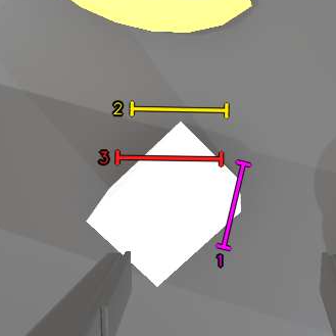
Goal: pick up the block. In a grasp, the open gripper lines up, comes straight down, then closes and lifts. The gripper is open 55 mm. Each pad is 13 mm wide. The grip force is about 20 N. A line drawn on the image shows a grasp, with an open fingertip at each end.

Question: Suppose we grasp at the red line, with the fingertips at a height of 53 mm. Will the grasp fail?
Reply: Yes
